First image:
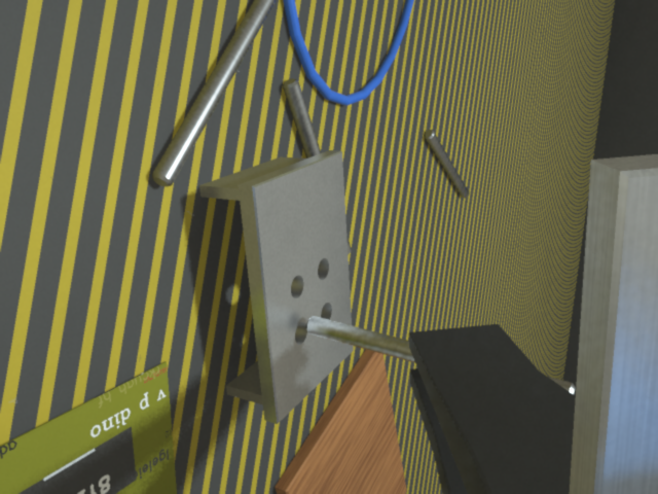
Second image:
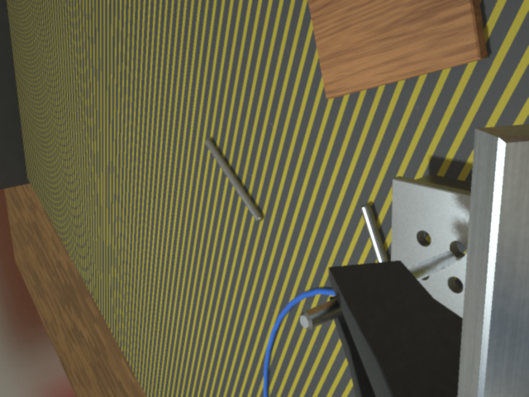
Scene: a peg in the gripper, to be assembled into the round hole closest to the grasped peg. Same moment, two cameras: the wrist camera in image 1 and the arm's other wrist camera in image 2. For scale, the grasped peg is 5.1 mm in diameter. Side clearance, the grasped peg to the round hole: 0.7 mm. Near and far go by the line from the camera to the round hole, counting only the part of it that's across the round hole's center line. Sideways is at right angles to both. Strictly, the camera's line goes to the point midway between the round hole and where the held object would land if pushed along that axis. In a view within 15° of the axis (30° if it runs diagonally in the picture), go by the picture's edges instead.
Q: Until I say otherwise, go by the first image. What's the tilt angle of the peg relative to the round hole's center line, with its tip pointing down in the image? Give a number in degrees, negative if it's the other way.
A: -3
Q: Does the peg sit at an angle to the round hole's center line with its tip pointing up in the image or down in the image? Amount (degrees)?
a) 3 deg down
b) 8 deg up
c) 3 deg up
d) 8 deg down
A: c
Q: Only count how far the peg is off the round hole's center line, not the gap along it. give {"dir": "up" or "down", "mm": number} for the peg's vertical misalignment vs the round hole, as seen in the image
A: {"dir": "up", "mm": 3}
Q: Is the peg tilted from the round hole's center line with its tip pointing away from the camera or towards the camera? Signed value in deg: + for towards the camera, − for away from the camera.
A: 1
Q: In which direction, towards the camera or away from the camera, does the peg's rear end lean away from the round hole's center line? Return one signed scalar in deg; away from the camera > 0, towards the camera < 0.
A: 1
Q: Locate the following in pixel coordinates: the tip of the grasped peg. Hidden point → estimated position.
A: (309,324)
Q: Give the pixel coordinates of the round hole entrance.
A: (301,333)
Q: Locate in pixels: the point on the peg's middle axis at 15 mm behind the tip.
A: (357,337)
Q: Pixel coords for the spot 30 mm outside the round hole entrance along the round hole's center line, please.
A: (400,354)
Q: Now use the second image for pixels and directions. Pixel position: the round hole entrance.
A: (457,249)
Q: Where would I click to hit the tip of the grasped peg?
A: (450,257)
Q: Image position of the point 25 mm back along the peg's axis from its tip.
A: (406,276)
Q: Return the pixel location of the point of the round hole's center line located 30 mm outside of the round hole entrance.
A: (403,277)
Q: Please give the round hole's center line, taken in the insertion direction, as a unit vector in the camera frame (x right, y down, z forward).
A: [0.79, -0.24, 0.56]
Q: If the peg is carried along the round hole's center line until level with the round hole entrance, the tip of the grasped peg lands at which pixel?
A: (454,255)
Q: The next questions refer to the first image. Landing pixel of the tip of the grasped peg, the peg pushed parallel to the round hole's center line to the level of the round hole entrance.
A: (302,322)
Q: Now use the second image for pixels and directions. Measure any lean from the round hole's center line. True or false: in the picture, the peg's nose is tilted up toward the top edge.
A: False
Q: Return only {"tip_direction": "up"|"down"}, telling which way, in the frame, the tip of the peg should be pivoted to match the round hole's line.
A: {"tip_direction": "up"}
